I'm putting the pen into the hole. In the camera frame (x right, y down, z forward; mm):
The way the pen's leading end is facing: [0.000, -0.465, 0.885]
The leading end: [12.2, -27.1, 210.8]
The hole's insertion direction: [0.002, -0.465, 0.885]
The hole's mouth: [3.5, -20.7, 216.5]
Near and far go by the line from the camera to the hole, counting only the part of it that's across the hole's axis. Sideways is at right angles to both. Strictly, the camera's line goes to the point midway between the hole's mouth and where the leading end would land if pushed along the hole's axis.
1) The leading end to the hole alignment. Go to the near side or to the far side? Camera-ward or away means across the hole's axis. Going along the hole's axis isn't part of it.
far side
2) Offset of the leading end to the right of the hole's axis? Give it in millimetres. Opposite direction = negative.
+9
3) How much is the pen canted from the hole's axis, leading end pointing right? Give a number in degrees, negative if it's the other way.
-0.1
